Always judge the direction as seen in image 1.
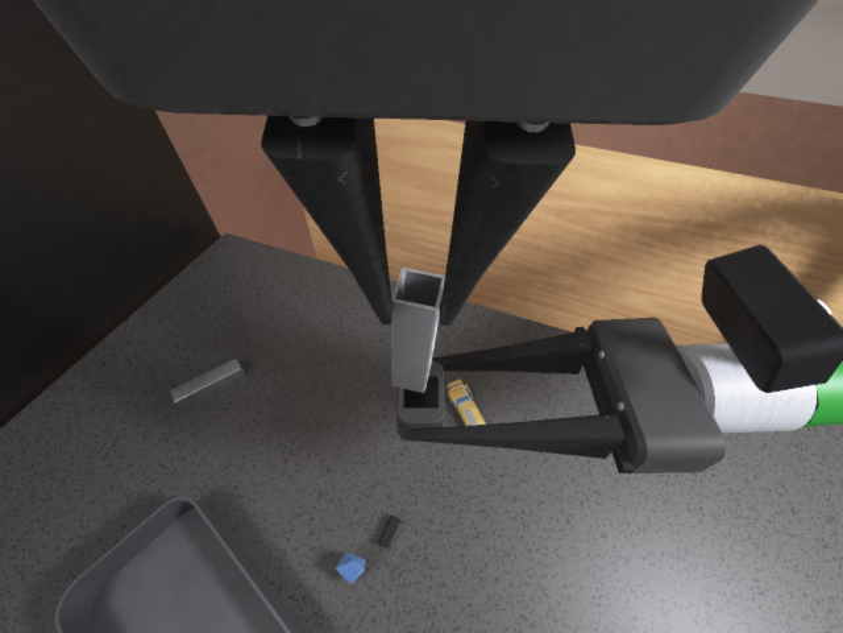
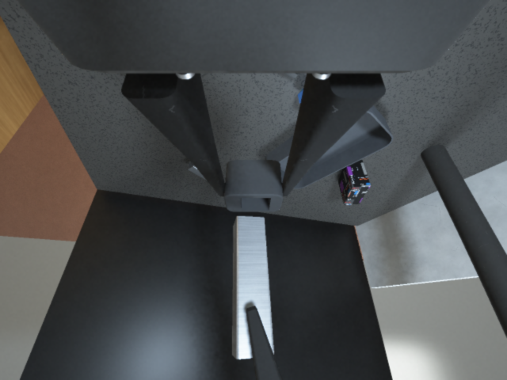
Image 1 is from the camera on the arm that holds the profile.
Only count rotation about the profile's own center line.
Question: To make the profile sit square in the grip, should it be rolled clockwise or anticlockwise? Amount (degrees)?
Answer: 12 deg anticlockwise
